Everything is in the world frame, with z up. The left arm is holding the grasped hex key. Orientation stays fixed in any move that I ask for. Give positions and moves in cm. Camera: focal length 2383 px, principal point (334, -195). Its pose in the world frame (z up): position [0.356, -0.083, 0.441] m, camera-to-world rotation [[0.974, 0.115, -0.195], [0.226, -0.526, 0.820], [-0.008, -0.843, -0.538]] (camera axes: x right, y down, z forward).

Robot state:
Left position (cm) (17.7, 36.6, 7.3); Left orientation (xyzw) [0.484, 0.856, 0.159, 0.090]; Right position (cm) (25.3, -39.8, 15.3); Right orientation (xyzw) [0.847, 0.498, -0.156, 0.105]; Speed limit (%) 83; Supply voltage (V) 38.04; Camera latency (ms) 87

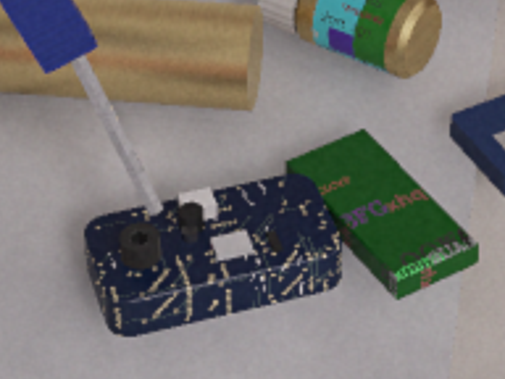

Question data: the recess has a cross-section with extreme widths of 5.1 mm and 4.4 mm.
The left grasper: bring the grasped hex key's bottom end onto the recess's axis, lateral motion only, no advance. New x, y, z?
(17.3, 36.4, 7.3)
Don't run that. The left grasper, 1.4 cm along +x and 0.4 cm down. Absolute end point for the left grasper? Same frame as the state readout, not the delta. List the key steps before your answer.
Now at (17.7, 36.6, 7.3)
Move by (1.4, 0.0, -0.4)
x: 17.7 + 1.4 = 19.1
y: 36.6 + 0.0 = 36.6
z: 7.3 - 0.4 = 6.9
Final answer: (19.1, 36.6, 6.9)
